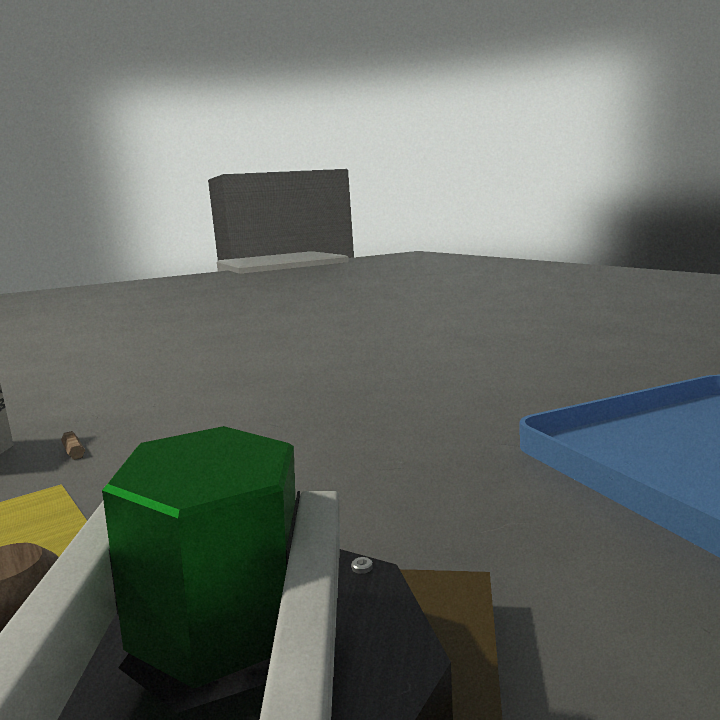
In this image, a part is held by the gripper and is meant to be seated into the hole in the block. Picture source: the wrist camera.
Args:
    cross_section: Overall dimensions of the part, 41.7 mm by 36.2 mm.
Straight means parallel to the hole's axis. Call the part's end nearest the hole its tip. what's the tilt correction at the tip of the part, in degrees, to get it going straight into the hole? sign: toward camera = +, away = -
+4°

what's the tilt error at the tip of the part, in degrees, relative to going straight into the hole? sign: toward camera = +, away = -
-4°

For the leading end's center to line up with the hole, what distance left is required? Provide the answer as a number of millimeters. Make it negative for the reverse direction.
0.5

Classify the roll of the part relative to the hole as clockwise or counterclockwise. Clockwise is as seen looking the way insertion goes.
counterclockwise

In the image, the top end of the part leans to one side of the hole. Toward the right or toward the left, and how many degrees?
Toward the right, 3°

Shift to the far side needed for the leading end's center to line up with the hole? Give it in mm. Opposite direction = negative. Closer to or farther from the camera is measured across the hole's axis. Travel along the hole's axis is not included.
0.0
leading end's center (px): (217, 621)
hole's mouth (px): (217, 638)
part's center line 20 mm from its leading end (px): (211, 546)
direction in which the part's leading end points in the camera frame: [0.00, 0.96, 0.29]
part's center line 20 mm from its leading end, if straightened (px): (206, 544)
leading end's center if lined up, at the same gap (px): (215, 621)
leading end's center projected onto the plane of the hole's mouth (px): (219, 637)
